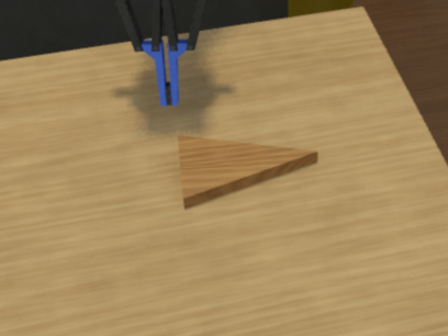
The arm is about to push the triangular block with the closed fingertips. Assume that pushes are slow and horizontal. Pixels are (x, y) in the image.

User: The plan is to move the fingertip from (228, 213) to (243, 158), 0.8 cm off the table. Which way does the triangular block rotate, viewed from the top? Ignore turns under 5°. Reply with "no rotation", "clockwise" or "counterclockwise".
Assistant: counterclockwise
